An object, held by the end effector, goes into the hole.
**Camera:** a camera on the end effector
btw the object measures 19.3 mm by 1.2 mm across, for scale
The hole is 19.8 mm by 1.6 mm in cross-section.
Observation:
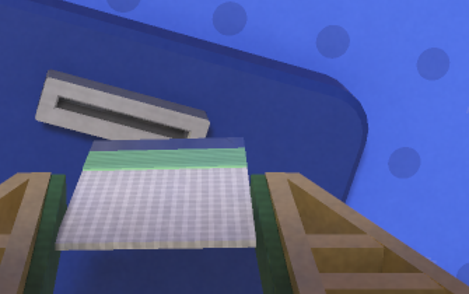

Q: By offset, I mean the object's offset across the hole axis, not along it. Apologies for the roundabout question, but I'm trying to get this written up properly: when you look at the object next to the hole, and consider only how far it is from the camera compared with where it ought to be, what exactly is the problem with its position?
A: It's too close to the camera
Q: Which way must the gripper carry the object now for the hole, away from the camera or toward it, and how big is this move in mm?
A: Away from the camera, 1.0 mm.
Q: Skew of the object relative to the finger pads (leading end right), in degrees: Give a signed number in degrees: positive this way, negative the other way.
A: 3
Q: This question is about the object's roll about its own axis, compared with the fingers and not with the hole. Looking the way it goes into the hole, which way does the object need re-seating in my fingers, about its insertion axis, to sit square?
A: Clockwise
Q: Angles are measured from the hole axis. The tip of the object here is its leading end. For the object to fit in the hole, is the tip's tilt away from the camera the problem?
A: Yes
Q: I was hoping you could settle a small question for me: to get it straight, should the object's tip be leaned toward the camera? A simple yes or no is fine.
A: Yes
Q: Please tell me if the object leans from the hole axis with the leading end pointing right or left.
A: Right
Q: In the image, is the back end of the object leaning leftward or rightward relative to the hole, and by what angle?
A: Leftward, 7°
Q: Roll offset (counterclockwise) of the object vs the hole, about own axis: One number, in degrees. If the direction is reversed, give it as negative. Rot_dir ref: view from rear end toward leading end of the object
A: 20
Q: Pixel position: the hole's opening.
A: (123, 120)
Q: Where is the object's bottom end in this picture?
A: (168, 143)
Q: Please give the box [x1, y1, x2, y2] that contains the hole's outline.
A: [56, 97, 189, 142]
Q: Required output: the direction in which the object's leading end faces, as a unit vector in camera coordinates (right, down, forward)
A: [0.06, -0.12, 0.99]
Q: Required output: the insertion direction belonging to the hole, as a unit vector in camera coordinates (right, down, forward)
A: [-0.07, -0.15, 0.99]
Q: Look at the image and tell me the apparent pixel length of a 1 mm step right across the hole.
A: 6.9
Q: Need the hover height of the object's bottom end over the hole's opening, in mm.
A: 14.5 mm
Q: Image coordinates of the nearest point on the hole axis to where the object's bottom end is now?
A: (127, 158)
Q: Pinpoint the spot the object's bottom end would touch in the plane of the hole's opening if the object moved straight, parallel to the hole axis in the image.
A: (159, 107)
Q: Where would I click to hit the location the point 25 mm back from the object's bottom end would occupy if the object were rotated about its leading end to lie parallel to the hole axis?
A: (190, 235)
